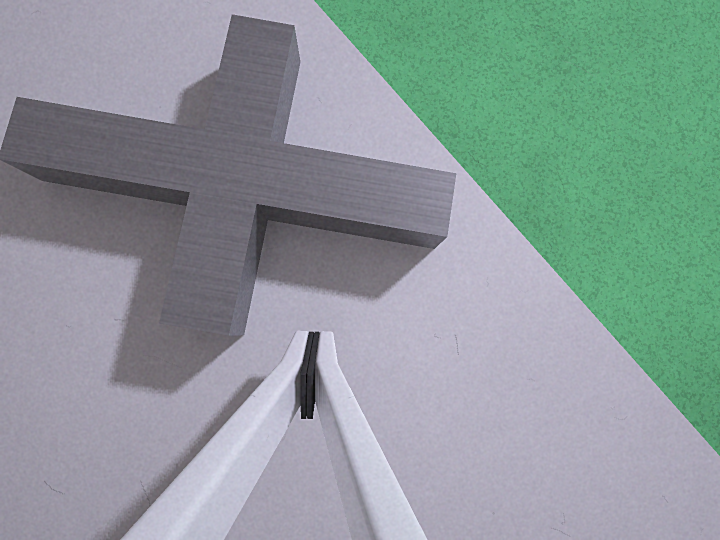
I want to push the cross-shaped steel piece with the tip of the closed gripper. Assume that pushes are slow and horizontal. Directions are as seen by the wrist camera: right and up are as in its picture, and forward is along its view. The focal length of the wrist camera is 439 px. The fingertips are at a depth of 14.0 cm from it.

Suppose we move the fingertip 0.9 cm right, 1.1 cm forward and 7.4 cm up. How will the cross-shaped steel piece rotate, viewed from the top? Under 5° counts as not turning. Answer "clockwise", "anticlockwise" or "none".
anticlockwise

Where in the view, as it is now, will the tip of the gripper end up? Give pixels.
[344, 130]

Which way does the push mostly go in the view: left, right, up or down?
up

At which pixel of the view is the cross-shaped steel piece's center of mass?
[238, 177]

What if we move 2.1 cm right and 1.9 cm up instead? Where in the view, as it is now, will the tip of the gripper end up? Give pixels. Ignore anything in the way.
[379, 292]

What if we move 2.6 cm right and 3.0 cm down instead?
[395, 444]
